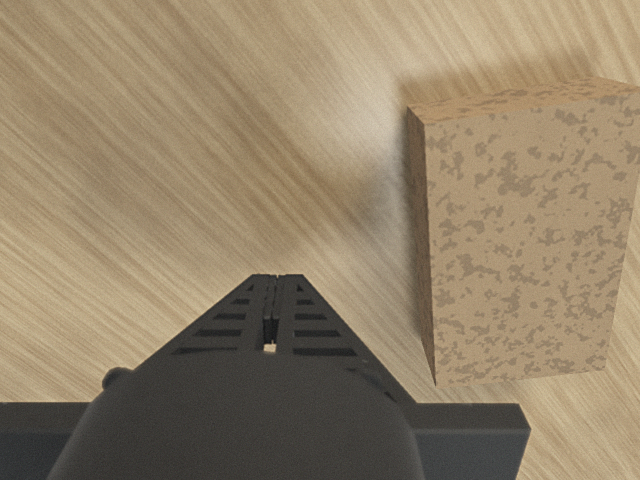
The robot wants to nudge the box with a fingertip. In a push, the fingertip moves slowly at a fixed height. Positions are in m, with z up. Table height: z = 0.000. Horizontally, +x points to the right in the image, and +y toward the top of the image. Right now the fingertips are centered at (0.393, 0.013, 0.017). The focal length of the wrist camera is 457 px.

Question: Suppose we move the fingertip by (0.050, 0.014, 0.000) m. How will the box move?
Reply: It slides, and turns clockwise by about 10° (seen from above).

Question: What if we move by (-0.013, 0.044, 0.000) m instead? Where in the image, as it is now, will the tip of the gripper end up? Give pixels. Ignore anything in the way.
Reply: (212, 122)

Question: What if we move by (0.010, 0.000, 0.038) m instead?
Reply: (313, 393)

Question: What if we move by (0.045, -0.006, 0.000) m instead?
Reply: (440, 304)

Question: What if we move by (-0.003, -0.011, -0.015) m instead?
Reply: (271, 290)
